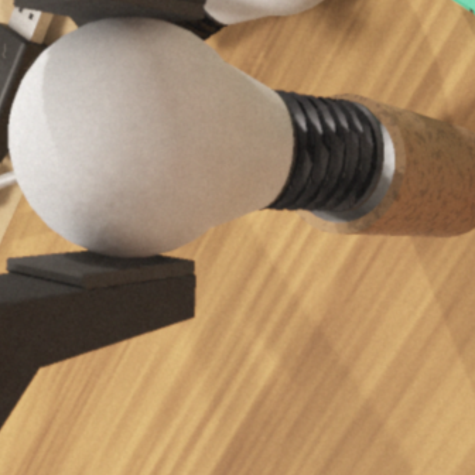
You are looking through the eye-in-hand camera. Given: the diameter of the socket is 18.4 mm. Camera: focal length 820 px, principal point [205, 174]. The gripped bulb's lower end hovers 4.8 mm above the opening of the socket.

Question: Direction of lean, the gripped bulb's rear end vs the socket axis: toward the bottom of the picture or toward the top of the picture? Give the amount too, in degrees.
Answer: down, 4 degrees

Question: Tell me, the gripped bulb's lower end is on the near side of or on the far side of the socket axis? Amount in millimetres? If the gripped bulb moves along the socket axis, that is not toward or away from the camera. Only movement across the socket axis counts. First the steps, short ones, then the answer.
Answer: Leading end at [347, 156], socket at [339, 163]
Gap along the axis ≈ 4.8 mm
Pushed straight in, it lands at [362, 159]
Its miss has a component of 21.7 px to the near side
Scale that way ≈ 5.77 px/mm
Offset = 21.7 / 5.77 = 3.8 mm
Final answer: near side, 3.8 mm

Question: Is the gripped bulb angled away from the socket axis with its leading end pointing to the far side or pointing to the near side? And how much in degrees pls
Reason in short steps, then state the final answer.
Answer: Leading end at [347, 156]
50 mm back along its center line: [21, 128]
If it were straight, that would be at [104, 111]
The difference has a component of 97.4 px to the far side
At about 6.17 px/mm, that's 97.4 / 6.17 = 15.8 mm
Its rear end leans asin(15.8 / 50) = 18° that way, so its leading end points to the near side
Final answer: near side, 18 degrees

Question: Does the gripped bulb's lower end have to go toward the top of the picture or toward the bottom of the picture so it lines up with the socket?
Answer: down

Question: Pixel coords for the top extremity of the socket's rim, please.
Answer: [350, 105]

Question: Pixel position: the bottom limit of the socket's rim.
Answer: [329, 221]

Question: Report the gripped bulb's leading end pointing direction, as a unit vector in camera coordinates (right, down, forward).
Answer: [0.84, 0.05, 0.54]

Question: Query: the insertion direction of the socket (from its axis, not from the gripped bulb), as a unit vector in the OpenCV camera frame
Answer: [0.62, 0.07, 0.78]

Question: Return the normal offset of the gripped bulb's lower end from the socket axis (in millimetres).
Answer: 4.0 mm
